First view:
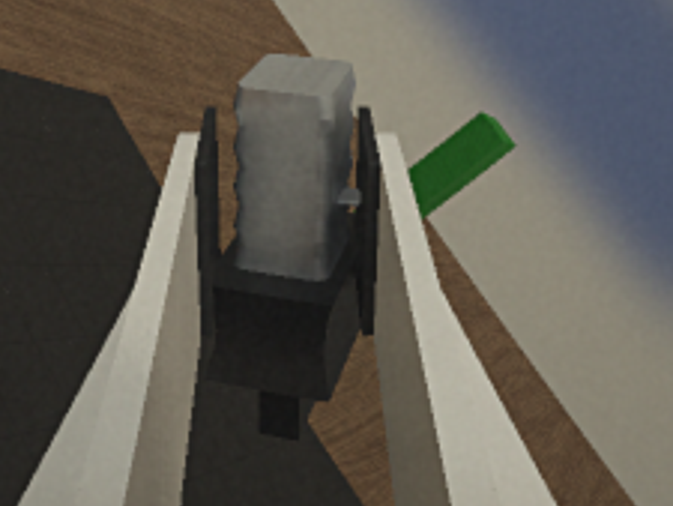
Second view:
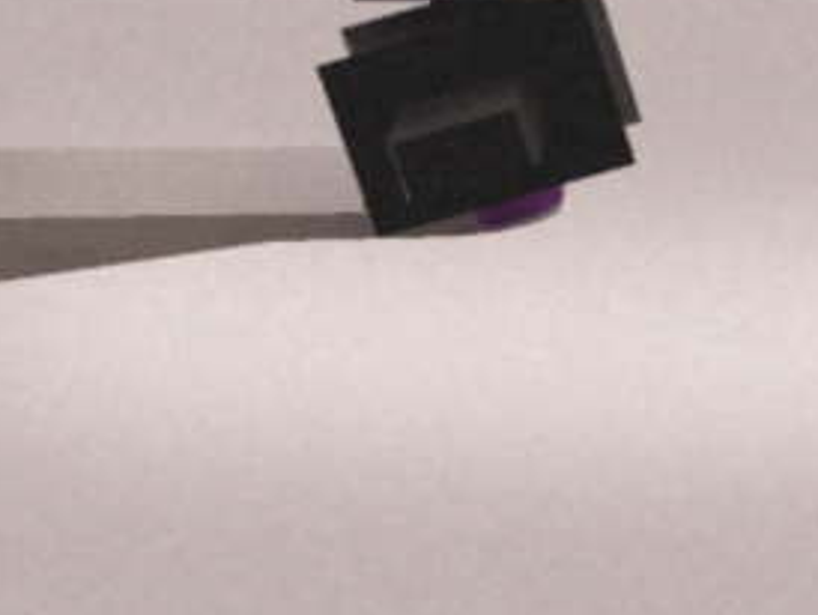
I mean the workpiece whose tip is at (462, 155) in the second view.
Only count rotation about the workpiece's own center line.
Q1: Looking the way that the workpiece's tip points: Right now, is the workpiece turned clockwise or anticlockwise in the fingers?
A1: Clockwise
